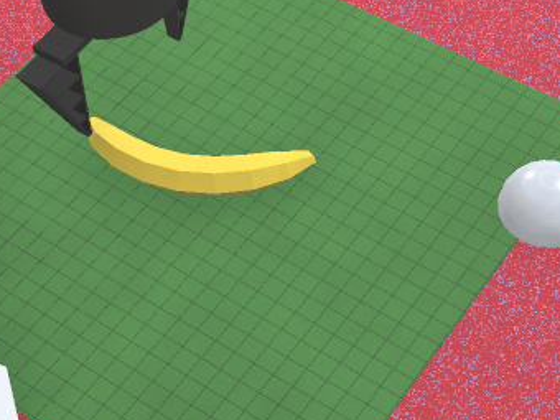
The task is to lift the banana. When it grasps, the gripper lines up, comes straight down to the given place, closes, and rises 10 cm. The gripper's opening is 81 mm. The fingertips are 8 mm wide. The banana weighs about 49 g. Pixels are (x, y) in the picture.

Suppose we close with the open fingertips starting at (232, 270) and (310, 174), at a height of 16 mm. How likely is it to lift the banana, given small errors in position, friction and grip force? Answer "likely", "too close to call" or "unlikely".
unlikely
